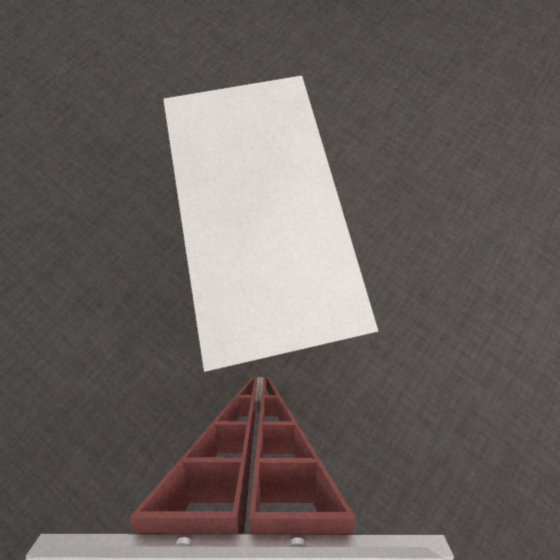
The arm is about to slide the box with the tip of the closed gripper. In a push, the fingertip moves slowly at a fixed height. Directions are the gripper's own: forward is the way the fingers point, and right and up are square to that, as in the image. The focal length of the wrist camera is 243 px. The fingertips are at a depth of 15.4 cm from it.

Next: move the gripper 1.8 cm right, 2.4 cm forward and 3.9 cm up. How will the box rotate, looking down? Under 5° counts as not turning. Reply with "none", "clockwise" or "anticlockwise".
anticlockwise

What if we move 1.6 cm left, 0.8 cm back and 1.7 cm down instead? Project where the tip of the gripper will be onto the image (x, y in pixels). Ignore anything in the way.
(234, 413)
